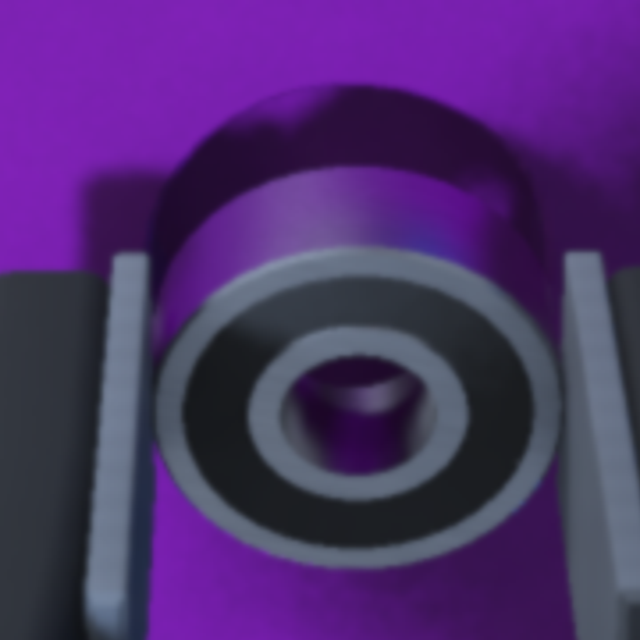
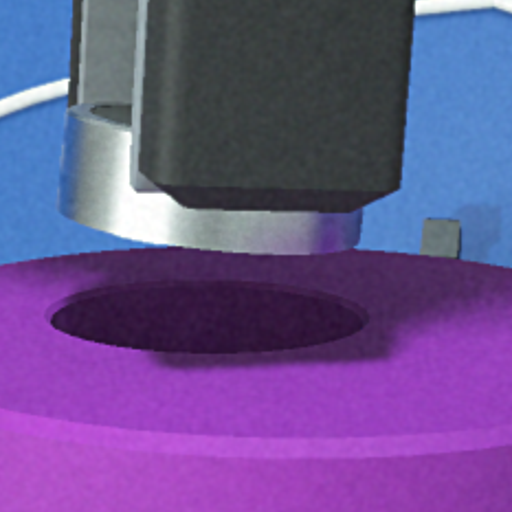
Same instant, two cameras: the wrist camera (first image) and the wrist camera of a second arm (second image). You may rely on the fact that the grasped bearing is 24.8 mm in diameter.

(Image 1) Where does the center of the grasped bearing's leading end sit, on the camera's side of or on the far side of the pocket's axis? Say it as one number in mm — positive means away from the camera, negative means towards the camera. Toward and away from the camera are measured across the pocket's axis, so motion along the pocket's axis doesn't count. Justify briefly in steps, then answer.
Image 1: leading end at (354, 329), pocket at (349, 263)
Image 2: leading end at (208, 221), pocket at (207, 312)
Let g be the gap along the axis, d the offset away from image 1's camera, and s the offset to the right in image 1
s ≈ 0.0 mm
In image 1 it looks 4.1 mm out along the axis: 0.54 g + 0.84 d = 4.1
In image 2 it looks 7.4 mm out along the axis: 0.97 g + 0.07 d + 0.21 s = 7.4
Solving: g = 7.6 mm, d = 0.0 mm
Answer: 0.0
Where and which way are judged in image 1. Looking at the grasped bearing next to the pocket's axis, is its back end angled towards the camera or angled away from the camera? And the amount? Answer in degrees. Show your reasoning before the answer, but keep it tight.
If it were straight, the grasped bearing would be seen about 34° from end-on
It's seen about 39° from end-on
Its back end leans 39 - 34 = 5° away from the camera, so its leading end points towards the camera
Answer: 5° away
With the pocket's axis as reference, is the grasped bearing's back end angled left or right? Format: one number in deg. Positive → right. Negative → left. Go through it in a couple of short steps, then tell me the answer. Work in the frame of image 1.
Leading end at (354, 329)
10 mm back along its center line: (359, 438)
If it were straight, that would be at (362, 425)
The difference has a component of 4.9 px left
At about 16.94 px/mm, that's 4.9 / 16.94 = 0.3 mm
Its back end leans asin(0.3 / 10) = 2° that way, so its leading end points right
Answer: -2
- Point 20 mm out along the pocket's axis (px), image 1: (364, 450)
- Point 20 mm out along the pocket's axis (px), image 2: (210, 69)
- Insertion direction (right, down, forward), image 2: [-0.02, 0.99, 0.12]
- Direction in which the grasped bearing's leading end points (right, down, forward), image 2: [-0.12, 0.99, 0.12]
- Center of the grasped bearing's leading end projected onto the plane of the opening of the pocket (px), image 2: (207, 312)
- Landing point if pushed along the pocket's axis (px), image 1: (349, 262)
